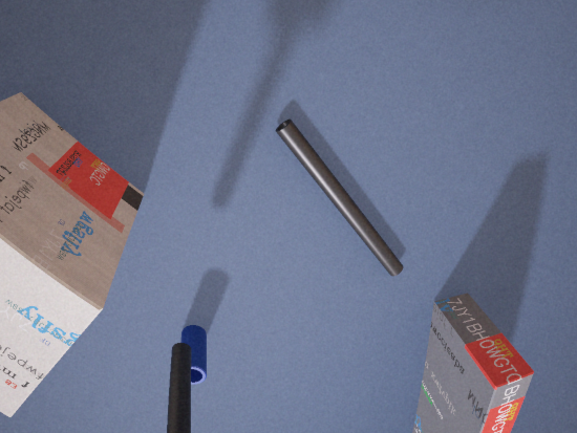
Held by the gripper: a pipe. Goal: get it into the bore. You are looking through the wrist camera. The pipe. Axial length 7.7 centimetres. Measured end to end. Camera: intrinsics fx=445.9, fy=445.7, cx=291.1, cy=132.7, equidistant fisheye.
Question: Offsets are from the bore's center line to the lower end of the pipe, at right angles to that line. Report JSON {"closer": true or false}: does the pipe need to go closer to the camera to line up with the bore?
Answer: {"closer": false}

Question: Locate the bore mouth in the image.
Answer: [192, 375]

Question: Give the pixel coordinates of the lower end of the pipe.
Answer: [181, 349]

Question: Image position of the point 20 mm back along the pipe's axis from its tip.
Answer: [179, 394]

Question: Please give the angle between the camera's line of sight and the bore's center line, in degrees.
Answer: 46.3

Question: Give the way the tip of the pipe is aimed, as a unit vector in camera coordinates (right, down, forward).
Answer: [-0.17, -0.26, 0.95]

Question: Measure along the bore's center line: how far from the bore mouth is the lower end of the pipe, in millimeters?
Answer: 9.0 mm

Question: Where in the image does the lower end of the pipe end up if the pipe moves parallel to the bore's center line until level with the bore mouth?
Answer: [182, 332]
